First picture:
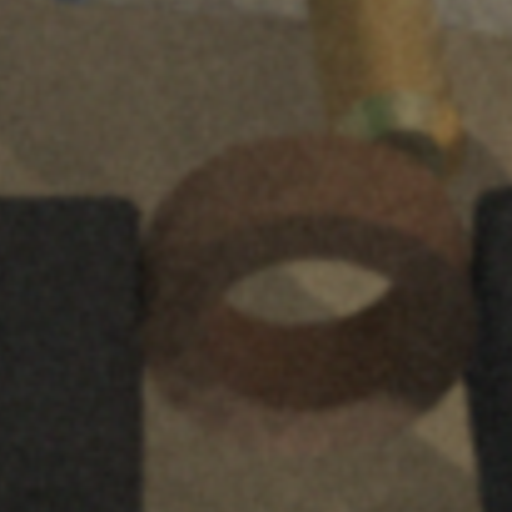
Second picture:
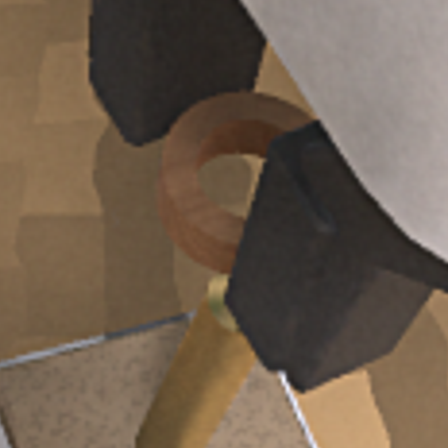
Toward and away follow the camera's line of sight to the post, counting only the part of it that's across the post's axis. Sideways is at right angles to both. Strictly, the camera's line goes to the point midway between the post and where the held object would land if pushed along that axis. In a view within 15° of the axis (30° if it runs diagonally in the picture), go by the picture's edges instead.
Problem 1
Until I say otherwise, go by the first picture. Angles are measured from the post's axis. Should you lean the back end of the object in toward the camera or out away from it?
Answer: toward
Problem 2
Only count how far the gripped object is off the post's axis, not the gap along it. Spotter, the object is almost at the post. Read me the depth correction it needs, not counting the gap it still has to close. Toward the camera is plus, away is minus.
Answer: -1.4 mm
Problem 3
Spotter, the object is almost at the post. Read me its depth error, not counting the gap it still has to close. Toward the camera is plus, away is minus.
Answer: +1.4 mm
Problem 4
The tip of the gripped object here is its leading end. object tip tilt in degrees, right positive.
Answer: 2
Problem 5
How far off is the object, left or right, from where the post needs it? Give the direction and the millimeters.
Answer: 6.0 mm left
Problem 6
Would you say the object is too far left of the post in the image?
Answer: Yes
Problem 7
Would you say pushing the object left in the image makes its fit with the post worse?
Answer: Yes
